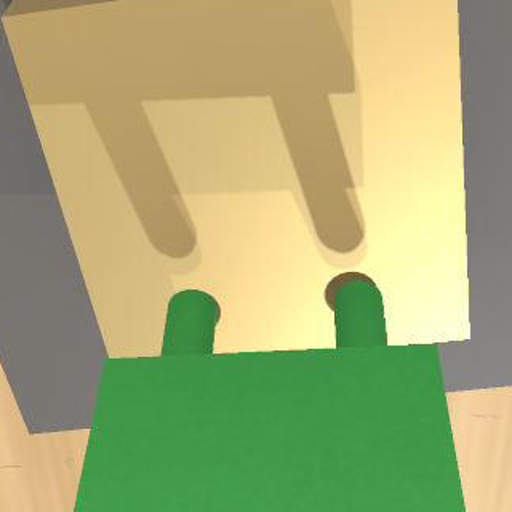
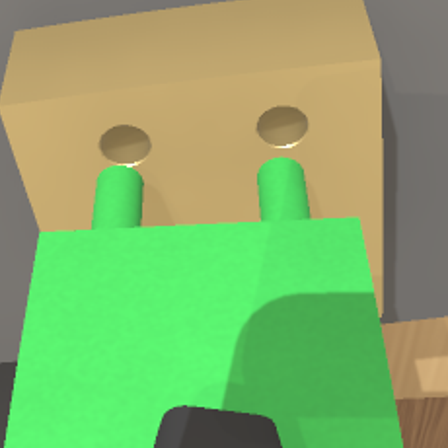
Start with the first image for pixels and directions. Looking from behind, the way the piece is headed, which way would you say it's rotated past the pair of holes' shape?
Clockwise.

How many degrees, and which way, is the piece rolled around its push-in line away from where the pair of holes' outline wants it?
5° clockwise.

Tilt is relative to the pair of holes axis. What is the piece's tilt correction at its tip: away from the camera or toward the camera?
The tip needs 4° away from the camera.

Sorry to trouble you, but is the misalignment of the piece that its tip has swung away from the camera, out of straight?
No

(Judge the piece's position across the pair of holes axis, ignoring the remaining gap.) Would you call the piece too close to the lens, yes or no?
Yes
